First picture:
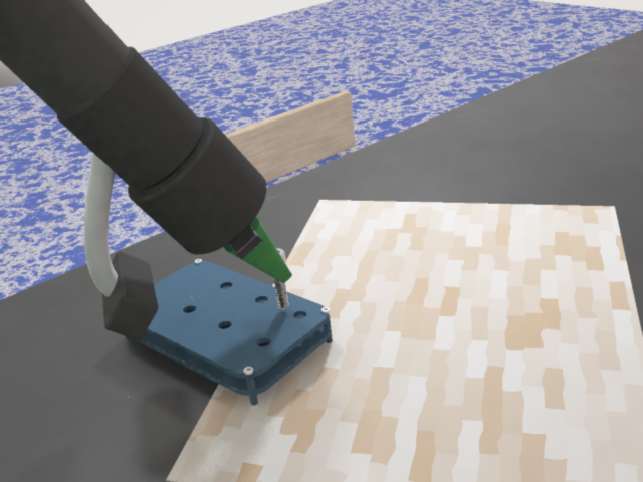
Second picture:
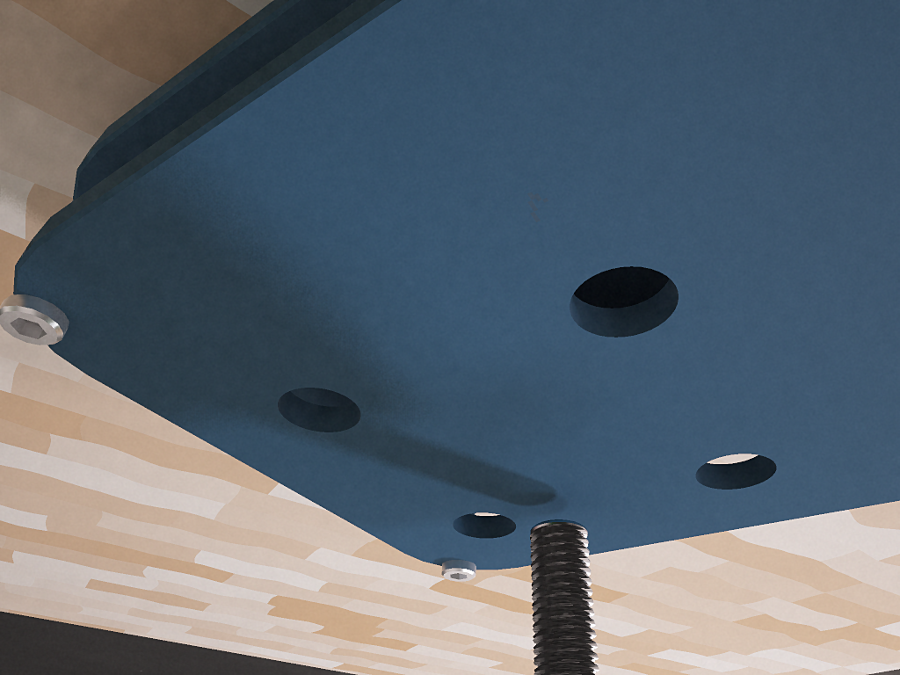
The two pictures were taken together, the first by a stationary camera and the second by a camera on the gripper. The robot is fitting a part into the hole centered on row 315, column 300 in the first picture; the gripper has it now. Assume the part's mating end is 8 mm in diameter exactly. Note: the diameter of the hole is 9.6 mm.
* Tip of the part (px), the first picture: (283, 306)
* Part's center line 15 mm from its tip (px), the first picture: (280, 288)
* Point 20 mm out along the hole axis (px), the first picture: (296, 290)
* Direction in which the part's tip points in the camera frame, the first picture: [0.09, 0.87, 0.48]
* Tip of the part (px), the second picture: (558, 530)
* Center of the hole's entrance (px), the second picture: (484, 526)
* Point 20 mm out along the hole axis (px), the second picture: (481, 670)
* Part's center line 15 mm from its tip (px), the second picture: (565, 648)
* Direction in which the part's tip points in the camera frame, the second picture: [0.05, -0.78, 0.62]
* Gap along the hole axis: 0.39 cm
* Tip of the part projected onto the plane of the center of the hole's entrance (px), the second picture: (557, 503)
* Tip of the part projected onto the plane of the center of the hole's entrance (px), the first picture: (283, 310)
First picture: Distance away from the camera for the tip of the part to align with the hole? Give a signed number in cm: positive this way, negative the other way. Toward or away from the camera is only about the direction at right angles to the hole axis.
-0.80
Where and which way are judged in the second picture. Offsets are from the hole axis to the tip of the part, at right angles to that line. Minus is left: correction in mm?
-10.6 mm
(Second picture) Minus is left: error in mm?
10.6 mm
